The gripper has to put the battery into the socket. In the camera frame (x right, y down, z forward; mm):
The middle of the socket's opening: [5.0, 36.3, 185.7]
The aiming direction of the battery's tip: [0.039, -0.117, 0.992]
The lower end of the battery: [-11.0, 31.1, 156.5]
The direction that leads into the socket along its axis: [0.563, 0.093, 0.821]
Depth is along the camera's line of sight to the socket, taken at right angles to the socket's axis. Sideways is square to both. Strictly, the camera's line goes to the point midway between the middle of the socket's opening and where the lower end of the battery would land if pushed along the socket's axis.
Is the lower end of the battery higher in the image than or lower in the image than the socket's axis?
higher
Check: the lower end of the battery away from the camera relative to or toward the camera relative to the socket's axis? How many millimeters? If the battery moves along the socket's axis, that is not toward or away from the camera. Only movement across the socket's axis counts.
toward, 3.7 mm
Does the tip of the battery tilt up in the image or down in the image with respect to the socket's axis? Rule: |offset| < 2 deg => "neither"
up
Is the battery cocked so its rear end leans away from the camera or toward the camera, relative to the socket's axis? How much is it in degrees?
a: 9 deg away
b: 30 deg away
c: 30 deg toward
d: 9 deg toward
c
